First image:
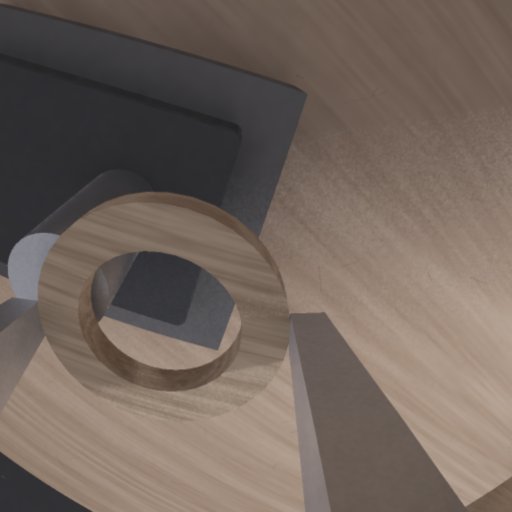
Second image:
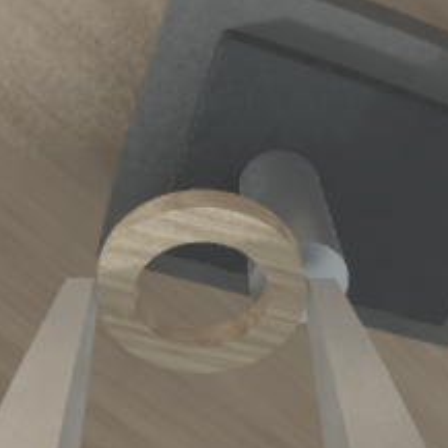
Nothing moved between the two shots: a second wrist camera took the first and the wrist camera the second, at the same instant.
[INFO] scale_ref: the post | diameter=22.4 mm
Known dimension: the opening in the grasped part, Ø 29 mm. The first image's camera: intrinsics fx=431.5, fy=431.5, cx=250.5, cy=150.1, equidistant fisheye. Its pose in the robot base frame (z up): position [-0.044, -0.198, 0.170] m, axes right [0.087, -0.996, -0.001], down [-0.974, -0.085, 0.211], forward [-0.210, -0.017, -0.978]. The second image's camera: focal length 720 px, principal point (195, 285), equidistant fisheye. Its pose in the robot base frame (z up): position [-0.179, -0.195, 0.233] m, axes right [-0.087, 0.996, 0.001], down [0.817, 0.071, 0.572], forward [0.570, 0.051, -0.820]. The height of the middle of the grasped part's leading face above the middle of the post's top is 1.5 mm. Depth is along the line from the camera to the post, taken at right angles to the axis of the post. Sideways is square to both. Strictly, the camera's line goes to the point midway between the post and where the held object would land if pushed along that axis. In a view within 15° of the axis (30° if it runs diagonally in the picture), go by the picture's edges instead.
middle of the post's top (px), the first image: (56, 285)
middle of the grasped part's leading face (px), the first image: (164, 308)
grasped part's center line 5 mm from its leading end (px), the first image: (159, 322)
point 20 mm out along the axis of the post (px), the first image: (10, 343)
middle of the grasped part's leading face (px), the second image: (201, 277)
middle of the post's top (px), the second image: (299, 283)
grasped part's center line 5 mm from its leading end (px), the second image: (201, 292)
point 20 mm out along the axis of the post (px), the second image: (311, 340)
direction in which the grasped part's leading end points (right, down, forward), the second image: [0.00, -0.62, 0.79]
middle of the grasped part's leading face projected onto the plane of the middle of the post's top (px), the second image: (201, 274)
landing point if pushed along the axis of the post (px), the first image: (165, 304)
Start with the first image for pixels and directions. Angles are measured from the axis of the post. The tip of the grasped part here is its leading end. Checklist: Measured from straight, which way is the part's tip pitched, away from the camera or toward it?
The tip is pitched 3° away from the camera.
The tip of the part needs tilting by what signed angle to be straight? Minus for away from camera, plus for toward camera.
+3°
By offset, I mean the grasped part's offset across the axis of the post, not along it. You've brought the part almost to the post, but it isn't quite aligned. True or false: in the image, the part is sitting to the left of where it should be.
False
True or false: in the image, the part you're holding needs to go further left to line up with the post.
True
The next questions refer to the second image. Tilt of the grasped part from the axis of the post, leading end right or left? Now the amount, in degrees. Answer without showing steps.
0°
